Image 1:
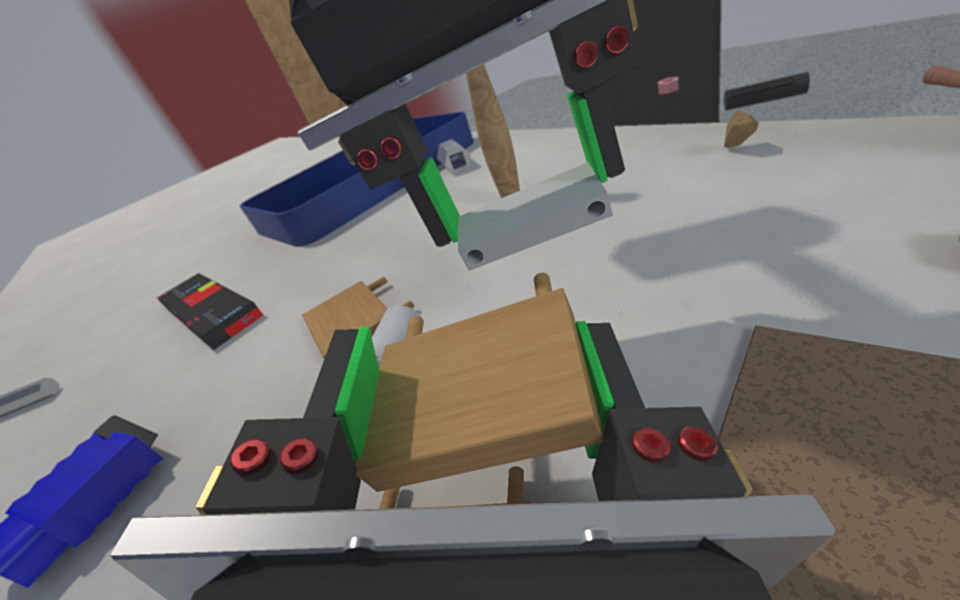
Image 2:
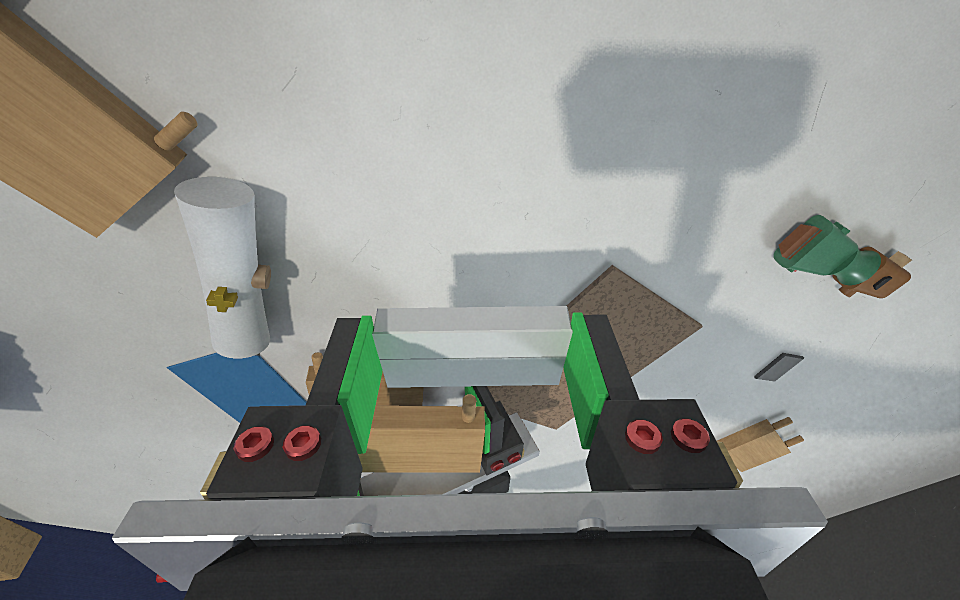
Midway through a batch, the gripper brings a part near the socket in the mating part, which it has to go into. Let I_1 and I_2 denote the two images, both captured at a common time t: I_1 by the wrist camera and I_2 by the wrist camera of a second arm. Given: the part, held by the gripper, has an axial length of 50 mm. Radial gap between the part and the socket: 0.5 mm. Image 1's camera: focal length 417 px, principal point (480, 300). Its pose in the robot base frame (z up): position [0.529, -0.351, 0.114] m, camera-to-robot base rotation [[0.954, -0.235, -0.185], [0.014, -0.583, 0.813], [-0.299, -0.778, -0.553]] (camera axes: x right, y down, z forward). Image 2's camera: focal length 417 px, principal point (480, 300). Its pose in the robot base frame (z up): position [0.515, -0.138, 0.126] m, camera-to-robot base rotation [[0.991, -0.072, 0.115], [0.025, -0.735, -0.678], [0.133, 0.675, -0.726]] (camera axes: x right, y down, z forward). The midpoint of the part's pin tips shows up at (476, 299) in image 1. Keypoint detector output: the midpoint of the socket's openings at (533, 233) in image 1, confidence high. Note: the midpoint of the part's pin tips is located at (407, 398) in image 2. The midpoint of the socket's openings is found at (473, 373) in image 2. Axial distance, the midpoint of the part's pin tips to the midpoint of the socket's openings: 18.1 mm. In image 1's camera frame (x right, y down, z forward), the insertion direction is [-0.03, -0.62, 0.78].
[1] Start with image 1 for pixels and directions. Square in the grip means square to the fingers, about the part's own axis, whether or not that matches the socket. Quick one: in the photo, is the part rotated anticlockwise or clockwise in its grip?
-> It's rotated anticlockwise in its grip.

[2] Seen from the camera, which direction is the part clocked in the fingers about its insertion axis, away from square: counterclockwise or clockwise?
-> counterclockwise

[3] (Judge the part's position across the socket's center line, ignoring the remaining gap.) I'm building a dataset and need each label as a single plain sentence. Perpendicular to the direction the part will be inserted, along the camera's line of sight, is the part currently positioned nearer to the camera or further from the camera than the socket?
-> It is positioned further from the camera.

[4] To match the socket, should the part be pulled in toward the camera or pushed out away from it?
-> Pulled in

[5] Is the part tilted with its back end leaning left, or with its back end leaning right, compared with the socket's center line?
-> Left

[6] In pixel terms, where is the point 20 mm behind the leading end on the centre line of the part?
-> (475, 350)

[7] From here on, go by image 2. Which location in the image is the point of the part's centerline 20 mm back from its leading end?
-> (412, 427)

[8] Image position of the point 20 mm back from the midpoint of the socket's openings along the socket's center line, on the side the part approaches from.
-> (473, 408)

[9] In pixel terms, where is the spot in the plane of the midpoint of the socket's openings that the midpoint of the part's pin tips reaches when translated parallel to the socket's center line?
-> (400, 366)

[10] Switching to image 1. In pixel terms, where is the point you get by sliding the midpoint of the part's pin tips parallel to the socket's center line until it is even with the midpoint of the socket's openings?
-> (474, 264)

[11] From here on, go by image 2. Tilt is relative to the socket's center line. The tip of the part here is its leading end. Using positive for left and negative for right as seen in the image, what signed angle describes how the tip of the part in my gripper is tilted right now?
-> -2°

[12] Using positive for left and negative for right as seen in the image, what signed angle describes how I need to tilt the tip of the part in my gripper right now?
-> 2°
